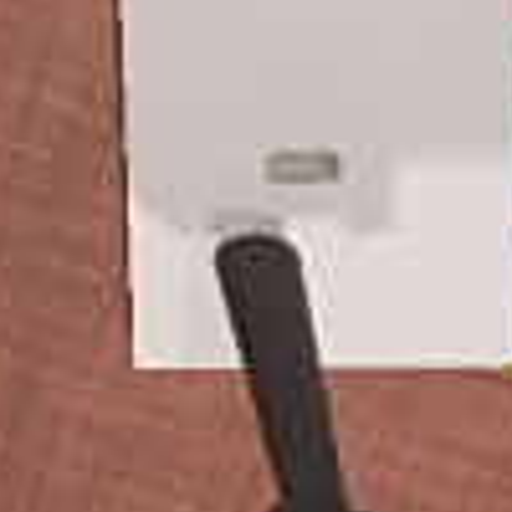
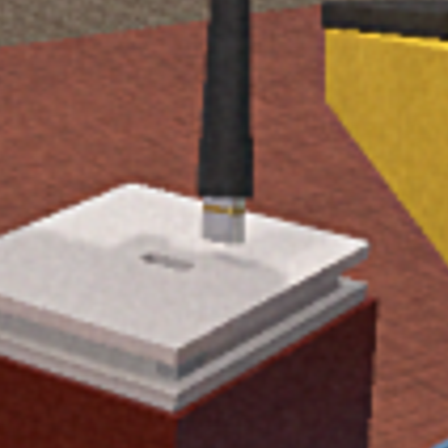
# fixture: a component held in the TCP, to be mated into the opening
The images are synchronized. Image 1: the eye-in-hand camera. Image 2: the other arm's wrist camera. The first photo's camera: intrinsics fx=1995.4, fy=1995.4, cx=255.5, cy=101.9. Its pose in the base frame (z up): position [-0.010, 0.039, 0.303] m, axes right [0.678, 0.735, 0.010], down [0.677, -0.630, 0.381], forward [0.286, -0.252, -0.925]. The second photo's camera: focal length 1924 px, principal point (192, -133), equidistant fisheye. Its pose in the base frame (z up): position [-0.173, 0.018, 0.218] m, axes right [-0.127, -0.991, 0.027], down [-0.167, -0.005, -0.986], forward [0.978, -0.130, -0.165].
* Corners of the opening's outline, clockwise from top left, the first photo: (265, 152), (340, 151), (340, 182), (265, 183)
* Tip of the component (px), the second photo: (222, 242)
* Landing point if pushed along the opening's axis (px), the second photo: (221, 261)

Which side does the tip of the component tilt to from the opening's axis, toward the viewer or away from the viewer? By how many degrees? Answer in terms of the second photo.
Toward, 14.1°

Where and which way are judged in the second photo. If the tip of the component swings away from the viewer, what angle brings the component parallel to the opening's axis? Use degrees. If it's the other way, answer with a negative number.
14.1
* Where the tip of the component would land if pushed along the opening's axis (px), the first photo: (248, 210)
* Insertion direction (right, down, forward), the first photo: [-0.01, -0.38, 0.92]
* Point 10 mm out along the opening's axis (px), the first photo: (306, 212)
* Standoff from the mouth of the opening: 2.6 mm
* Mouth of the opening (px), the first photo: (302, 167)
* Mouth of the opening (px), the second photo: (167, 261)
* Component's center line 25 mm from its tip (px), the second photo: (228, 45)

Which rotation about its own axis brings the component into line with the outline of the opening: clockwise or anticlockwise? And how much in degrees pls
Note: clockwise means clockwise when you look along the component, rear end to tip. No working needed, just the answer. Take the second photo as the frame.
Anticlockwise, 17.4°

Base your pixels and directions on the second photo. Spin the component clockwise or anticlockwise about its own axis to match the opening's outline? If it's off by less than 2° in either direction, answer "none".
Anticlockwise
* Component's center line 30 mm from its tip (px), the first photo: (300, 442)
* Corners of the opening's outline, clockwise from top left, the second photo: (136, 258), (152, 251), (198, 264), (183, 271)
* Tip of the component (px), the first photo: (248, 222)
